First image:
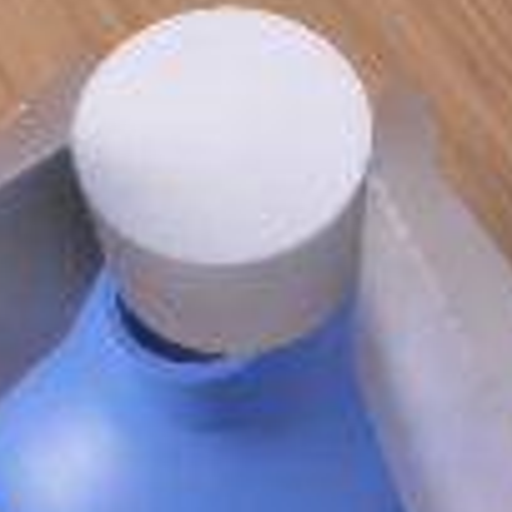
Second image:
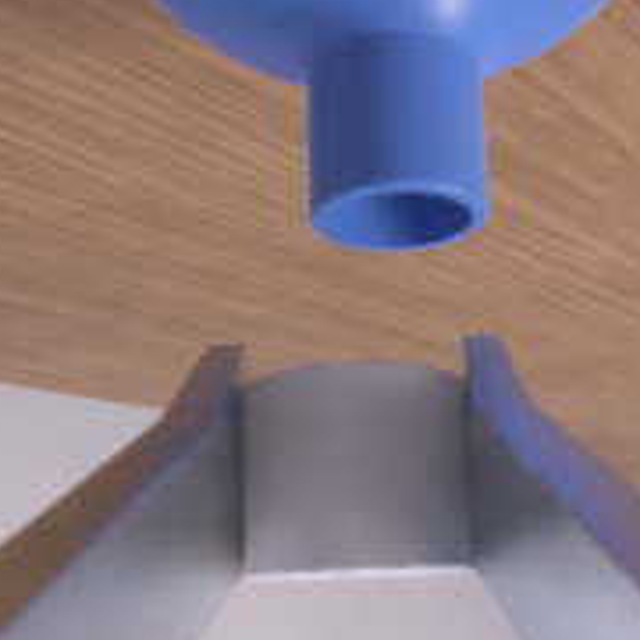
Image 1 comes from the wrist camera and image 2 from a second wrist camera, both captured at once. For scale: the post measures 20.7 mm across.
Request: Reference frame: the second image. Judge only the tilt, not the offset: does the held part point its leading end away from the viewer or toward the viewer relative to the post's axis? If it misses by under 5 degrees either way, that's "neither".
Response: neither
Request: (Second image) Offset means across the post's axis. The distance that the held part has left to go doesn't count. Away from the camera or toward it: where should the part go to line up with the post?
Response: Away from it
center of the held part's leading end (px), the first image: [238, 234]
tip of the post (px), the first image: [196, 287]
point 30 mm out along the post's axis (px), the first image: [169, 159]
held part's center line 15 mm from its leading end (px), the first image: [228, 160]
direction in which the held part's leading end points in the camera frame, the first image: [-0.08, 0.48, 0.87]
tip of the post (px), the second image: [399, 221]
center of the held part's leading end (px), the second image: [353, 386]
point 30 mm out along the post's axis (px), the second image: [410, 479]
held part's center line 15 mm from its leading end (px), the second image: [358, 523]
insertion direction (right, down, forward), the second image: [-0.04, -0.98, 0.21]
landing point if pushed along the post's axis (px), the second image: [348, 216]
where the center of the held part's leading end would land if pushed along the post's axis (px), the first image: [248, 311]
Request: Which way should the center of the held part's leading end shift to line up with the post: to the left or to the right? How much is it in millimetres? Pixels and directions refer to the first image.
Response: 5 mm left
